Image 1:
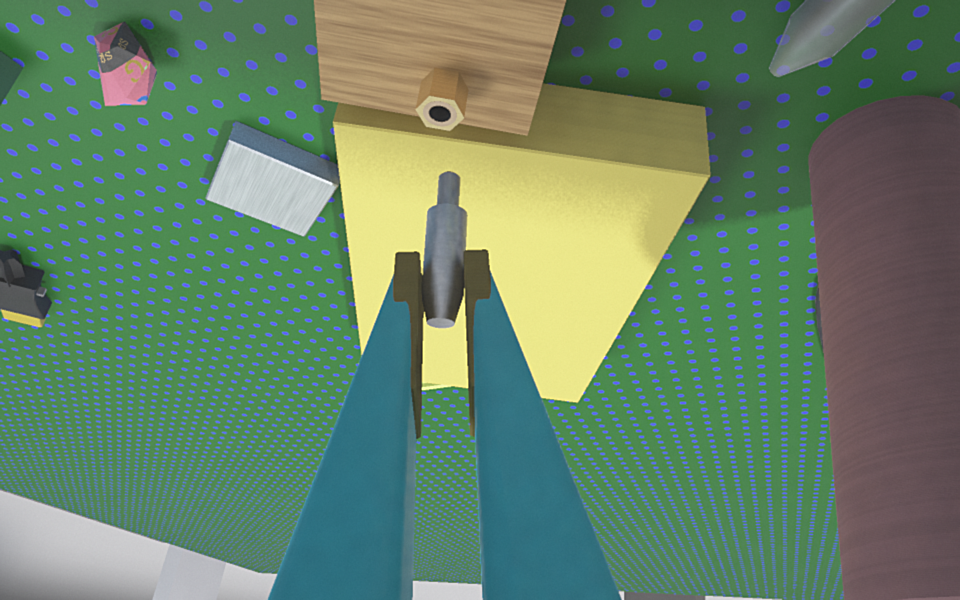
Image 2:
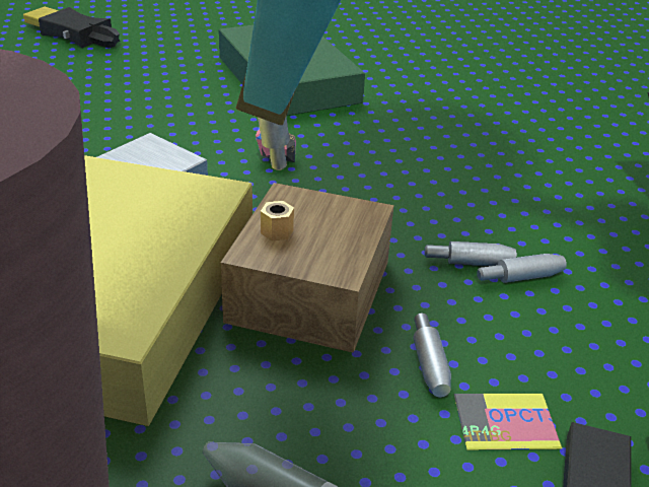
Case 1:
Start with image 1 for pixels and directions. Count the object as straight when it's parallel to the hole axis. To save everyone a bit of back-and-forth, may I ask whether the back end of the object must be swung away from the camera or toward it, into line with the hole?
Toward
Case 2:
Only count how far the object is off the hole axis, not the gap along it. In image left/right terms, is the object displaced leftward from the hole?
No
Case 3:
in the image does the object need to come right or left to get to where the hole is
left
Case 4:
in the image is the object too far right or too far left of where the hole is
too far right
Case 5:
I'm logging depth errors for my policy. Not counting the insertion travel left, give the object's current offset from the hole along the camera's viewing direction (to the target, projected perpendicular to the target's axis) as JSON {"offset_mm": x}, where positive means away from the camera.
{"offset_mm": -2.5}
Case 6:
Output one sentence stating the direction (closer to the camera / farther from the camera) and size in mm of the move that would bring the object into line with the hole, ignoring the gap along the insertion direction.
Move it 2.5 mm farther from the camera.
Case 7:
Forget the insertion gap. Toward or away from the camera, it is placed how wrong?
Too much toward the camera
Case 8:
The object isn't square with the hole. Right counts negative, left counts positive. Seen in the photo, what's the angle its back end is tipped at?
-5°
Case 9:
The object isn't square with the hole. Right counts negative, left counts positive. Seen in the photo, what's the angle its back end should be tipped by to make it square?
5°
